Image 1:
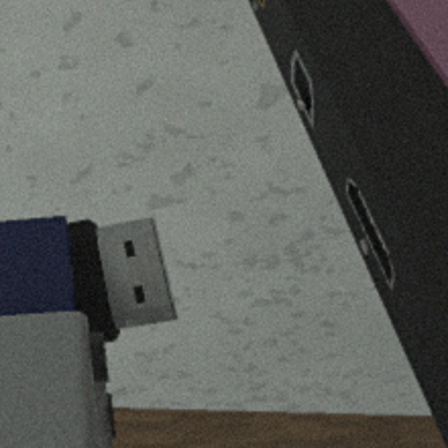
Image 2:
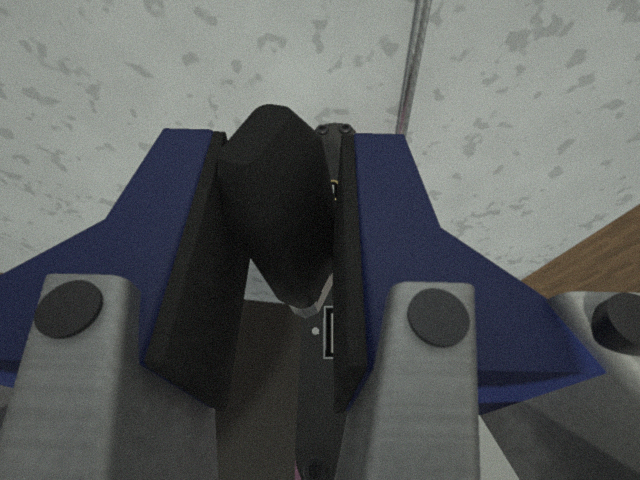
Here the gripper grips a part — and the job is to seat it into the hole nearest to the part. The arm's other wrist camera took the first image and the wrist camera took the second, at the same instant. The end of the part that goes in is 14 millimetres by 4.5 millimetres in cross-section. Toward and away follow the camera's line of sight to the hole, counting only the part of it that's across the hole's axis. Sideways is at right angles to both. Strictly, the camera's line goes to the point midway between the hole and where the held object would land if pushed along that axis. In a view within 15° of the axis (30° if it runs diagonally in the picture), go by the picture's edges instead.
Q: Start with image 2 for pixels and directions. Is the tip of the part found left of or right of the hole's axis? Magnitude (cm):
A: Left, 0.2 cm
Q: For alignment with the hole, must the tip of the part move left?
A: No
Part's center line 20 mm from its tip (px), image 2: (297, 234)
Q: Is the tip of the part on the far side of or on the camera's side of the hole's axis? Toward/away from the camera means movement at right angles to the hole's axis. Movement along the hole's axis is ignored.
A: Camera's side
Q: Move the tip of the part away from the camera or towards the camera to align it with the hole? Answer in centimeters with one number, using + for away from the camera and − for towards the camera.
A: 0.1
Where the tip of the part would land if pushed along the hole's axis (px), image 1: (371, 242)
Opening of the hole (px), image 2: (333, 331)
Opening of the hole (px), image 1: (369, 227)
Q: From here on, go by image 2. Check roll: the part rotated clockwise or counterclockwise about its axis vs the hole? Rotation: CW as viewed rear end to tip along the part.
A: Clockwise
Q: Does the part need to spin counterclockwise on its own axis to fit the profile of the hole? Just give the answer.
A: Yes
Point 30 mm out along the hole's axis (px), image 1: (155, 253)
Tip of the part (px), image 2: (319, 288)
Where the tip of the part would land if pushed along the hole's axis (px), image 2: (325, 334)
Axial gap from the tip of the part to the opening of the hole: 2.9 cm
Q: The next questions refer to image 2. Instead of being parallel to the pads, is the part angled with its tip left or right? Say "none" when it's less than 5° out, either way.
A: Right
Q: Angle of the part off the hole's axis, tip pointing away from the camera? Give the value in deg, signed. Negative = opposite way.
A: -1
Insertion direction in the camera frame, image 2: [0.06, 0.57, 0.82]
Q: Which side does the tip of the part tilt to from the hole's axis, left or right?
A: Right
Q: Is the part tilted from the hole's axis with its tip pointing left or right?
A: Right
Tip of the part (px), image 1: (165, 266)
